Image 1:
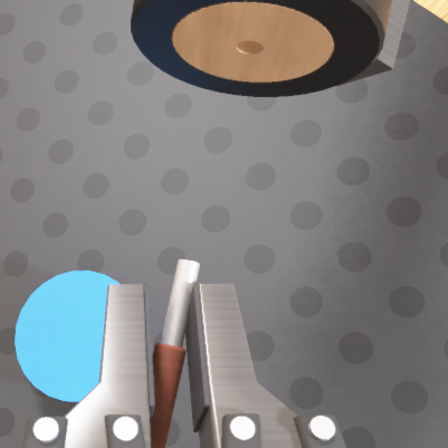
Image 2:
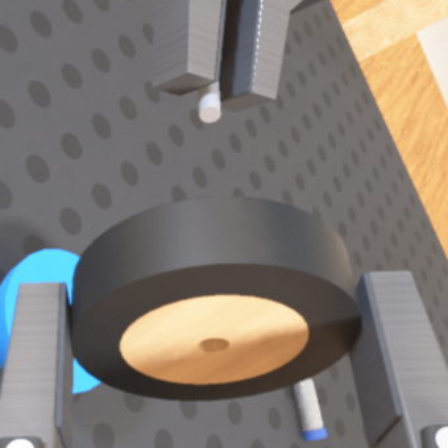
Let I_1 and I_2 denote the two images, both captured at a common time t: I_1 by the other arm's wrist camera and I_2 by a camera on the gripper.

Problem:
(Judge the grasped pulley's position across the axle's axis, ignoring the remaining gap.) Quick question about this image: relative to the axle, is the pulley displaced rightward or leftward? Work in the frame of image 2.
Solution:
It's displaced leftward.
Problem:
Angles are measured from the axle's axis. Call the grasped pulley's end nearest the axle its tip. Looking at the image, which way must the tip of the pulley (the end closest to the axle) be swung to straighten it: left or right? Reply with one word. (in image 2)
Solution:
right
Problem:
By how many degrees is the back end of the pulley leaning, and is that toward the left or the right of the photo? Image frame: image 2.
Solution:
2°, toward the right.
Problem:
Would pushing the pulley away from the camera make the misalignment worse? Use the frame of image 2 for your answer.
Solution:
No
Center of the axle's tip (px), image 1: x=189, y=261
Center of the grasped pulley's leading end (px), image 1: x=249, y=47
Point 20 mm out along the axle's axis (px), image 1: x=207, y=177
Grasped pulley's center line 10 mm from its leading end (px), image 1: x=257, y=3
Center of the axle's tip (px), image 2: x=210, y=114
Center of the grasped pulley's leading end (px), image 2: x=207, y=282
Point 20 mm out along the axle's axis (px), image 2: x=213, y=175
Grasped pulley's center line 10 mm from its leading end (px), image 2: x=211, y=324
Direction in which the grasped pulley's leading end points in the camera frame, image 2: [-0.02, -0.86, 0.50]
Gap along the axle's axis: 51.1 mm
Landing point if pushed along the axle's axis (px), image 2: x=199, y=109
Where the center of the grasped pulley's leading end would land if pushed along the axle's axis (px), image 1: x=202, y=264
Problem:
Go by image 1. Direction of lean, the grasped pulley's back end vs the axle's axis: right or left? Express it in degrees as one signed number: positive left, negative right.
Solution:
2
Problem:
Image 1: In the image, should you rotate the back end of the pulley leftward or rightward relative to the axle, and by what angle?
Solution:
Rightward, 2°
